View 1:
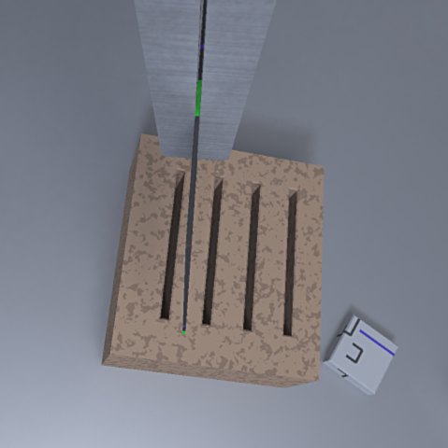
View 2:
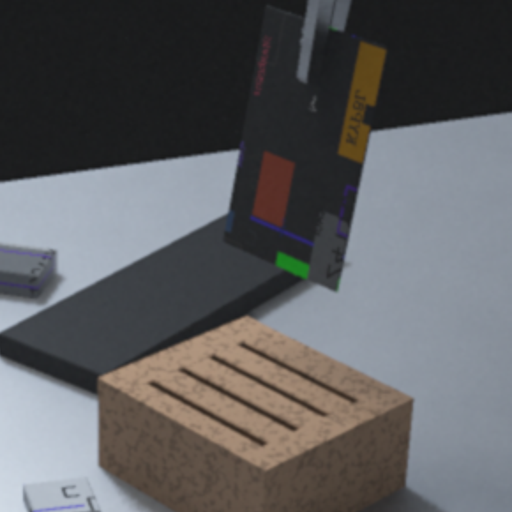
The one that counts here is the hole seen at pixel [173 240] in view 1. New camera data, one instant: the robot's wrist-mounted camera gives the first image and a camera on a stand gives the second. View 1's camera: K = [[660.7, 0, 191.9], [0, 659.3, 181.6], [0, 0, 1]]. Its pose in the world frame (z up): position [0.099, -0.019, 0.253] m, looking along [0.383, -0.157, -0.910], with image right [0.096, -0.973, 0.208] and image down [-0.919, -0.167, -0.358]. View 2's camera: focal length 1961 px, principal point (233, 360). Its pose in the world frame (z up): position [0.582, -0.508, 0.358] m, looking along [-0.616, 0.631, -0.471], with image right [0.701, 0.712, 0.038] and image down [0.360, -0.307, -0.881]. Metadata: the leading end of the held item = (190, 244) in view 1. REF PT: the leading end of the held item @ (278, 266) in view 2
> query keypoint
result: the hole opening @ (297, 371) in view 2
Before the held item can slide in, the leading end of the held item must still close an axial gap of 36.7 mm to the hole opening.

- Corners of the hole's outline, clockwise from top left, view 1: (177, 168), (185, 170), (169, 318), (160, 317)
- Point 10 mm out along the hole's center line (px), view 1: (178, 232)
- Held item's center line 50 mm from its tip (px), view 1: (193, 180)
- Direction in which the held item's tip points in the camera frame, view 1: [-0.02, 0.39, 0.92]
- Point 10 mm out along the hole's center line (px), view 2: (298, 346)
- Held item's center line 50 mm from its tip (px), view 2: (305, 129)
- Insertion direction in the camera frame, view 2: [-0.04, 0.88, 0.47]
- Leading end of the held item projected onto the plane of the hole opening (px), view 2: (273, 358)
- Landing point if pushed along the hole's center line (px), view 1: (168, 272)
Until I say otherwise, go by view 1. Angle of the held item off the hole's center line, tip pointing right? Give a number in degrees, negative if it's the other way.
11
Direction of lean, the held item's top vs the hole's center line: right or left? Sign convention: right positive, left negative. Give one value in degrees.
-11
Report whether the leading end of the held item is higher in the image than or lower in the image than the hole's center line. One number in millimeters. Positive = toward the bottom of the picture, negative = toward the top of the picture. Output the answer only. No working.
12
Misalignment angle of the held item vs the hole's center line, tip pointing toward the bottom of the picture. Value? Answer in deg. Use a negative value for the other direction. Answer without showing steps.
1
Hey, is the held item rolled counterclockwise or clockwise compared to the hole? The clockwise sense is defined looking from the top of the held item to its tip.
Counterclockwise
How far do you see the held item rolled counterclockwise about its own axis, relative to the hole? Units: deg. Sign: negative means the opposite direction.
2
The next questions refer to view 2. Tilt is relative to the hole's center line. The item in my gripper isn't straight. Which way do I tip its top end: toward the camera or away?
Toward the camera.
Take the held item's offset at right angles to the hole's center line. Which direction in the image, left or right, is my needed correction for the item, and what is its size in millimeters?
Right, 9 mm
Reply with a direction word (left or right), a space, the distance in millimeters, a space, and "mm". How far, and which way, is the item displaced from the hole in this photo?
left 9 mm
